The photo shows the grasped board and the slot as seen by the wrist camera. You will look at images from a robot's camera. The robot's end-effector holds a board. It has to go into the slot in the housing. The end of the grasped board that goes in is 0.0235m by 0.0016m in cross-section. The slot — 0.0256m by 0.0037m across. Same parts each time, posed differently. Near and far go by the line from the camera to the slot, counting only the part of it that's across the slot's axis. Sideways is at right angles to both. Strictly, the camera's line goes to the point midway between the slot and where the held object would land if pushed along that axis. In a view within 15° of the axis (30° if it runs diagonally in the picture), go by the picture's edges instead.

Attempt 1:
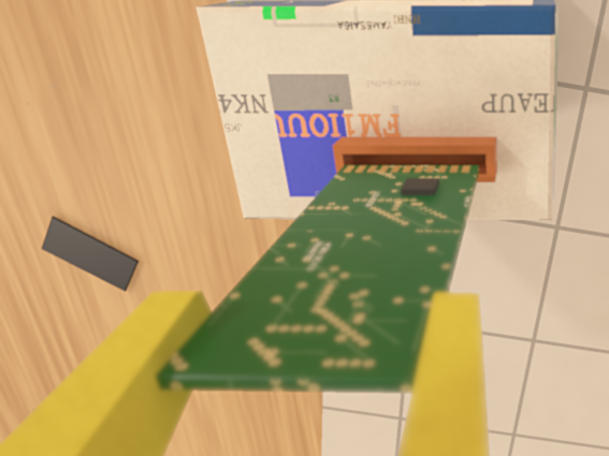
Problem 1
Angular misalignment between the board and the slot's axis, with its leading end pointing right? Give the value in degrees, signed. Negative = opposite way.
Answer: 0

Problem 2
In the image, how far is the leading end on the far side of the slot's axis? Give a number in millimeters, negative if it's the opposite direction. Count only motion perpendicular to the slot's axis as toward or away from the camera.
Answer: 0.0

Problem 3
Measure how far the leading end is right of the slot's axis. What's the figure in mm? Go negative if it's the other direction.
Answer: 0.0

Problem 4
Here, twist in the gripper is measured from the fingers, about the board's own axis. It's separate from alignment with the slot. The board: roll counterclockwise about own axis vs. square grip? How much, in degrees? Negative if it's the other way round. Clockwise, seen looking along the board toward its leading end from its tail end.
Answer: 0

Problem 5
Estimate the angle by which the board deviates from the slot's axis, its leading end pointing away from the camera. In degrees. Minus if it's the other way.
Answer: 0

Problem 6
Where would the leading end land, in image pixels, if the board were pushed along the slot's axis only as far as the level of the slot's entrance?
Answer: (414, 164)

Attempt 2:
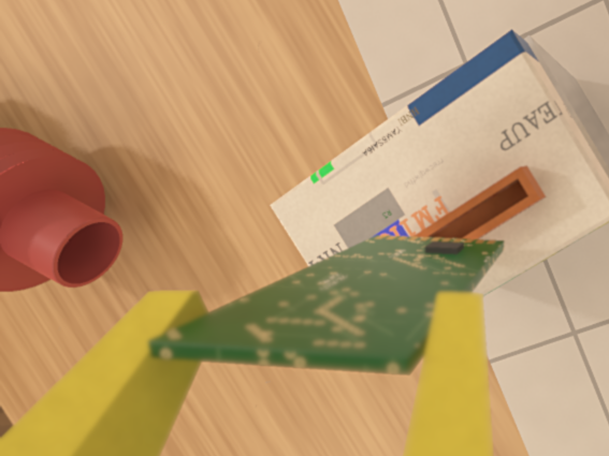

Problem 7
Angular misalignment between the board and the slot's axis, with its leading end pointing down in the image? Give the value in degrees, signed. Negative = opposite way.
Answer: -3

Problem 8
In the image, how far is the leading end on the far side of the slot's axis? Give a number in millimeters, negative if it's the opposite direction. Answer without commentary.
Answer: 4.5

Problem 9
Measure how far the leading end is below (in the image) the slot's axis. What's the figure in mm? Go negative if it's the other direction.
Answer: 1.3

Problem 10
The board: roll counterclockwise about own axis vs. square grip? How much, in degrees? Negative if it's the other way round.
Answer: -1

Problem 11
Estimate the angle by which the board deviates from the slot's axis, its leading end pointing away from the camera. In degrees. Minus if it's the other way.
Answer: 5

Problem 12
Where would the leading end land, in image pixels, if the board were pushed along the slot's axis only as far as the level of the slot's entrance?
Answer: (447, 239)

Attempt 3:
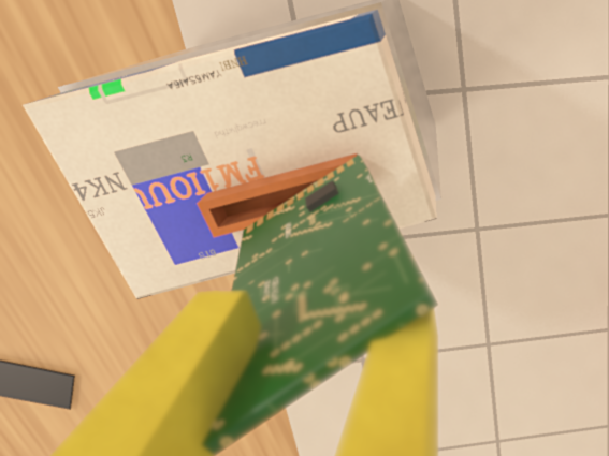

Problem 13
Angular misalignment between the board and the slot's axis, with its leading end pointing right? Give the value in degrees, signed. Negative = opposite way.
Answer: -8

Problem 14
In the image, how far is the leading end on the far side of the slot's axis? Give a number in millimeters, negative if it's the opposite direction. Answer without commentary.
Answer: -4.5

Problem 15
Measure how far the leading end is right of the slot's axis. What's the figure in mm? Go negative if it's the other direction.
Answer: 2.6

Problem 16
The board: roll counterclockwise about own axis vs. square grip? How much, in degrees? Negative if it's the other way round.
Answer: 29

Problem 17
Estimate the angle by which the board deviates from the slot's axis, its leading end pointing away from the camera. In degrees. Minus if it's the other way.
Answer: 8

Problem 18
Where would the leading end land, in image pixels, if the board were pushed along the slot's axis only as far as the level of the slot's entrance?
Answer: (308, 187)

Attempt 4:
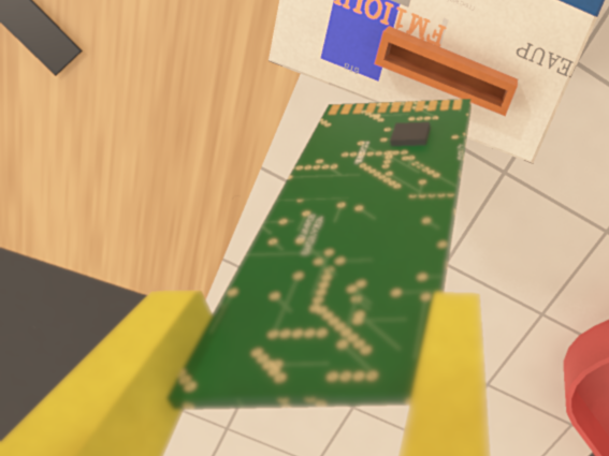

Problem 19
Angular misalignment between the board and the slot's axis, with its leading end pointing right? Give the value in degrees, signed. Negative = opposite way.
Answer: -5

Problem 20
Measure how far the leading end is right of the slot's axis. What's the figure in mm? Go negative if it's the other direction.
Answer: -4.5

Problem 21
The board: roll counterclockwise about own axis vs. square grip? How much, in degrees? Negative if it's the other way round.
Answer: 2

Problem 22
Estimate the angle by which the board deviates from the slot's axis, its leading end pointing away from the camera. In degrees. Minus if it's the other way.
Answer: -7

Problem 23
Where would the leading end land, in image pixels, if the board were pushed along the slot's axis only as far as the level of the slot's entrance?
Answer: (425, 65)

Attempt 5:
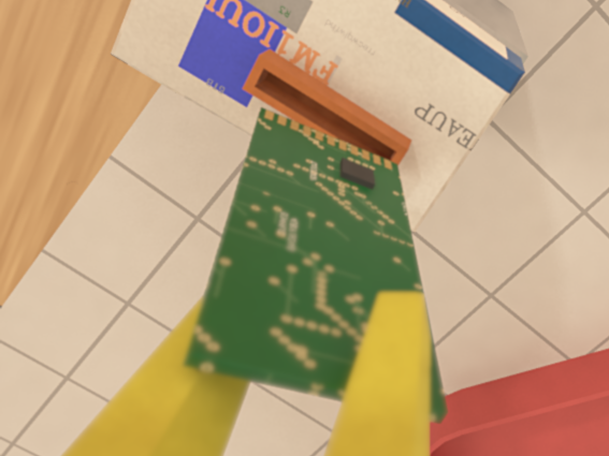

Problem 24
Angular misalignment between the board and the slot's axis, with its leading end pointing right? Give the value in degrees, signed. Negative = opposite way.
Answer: -11

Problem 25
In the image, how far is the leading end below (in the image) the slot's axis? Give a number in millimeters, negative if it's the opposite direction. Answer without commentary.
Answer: 1.8

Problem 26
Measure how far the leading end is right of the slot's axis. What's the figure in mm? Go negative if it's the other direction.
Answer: 1.7

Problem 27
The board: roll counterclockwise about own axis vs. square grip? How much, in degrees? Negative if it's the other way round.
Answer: -31

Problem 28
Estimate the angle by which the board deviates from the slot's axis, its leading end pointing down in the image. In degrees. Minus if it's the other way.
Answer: -5

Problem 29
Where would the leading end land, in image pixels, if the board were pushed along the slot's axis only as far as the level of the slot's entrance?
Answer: (338, 129)

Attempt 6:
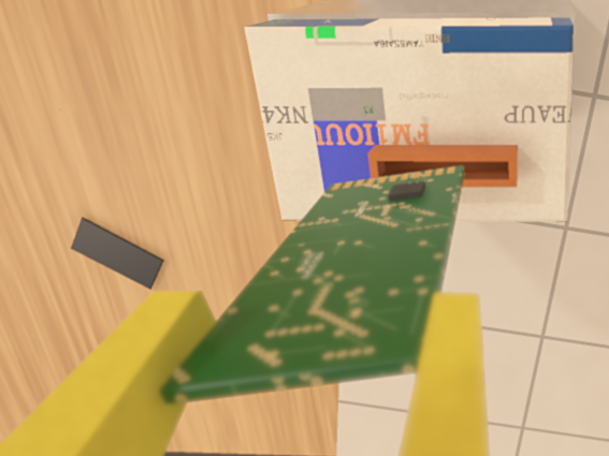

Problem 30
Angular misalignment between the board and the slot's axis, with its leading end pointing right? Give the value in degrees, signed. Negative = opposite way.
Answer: -1

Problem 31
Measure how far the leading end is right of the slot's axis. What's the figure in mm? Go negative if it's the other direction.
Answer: -6.5

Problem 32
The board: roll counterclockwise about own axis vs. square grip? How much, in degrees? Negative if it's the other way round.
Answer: 8

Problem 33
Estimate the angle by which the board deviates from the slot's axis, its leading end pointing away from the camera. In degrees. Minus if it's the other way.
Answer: 3

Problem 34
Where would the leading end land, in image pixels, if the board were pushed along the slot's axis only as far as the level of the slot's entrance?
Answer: (410, 158)

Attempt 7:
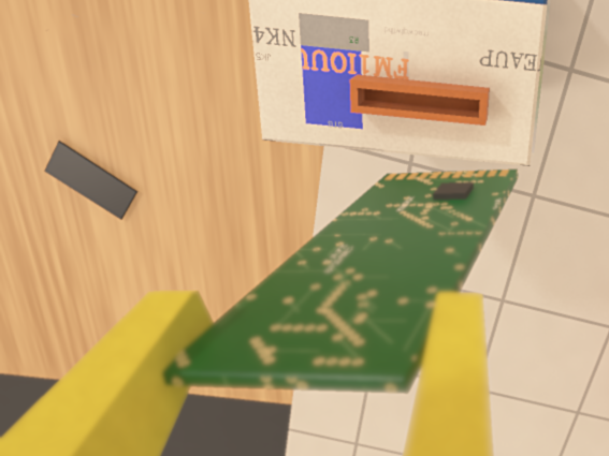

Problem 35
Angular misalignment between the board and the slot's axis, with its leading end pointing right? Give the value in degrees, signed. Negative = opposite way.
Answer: 7

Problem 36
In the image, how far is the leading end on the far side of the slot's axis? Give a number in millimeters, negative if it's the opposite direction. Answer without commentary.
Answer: 0.2

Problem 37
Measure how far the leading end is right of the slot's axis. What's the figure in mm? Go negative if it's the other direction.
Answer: 11.9

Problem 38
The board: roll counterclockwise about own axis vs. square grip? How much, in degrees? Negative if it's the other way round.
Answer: 4

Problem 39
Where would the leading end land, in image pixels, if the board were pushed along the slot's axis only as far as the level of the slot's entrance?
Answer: (467, 133)

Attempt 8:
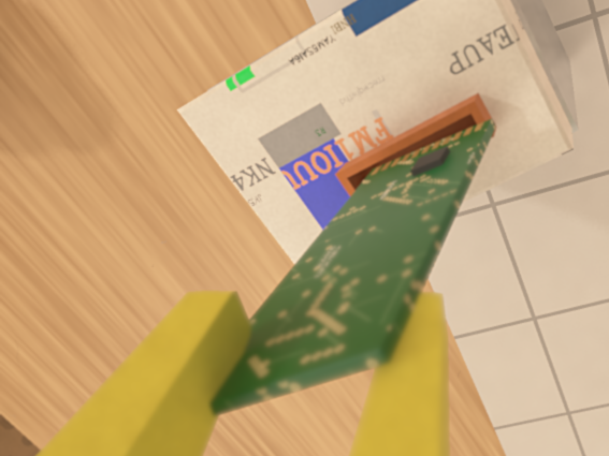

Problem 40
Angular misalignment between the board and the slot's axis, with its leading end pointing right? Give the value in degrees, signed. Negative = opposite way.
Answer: 1

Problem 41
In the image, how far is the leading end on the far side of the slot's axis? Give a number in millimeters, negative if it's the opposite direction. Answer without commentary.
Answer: -3.6

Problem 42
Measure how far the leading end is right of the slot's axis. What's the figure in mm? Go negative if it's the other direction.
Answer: 2.2

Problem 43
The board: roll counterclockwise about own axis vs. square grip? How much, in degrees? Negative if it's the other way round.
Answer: 24

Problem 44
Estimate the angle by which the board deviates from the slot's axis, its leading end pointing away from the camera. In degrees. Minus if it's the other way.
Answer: -5

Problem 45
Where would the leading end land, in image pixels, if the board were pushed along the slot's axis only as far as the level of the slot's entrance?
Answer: (434, 146)
